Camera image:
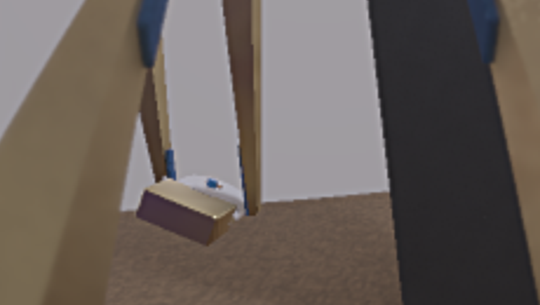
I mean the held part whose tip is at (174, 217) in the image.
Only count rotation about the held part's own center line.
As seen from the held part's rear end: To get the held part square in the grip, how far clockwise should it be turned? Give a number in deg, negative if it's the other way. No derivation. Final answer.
+26
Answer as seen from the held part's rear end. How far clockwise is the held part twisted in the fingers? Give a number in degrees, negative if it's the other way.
-26
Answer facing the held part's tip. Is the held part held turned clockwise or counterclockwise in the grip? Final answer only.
Clockwise
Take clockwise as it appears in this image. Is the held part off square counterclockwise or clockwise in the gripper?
Clockwise
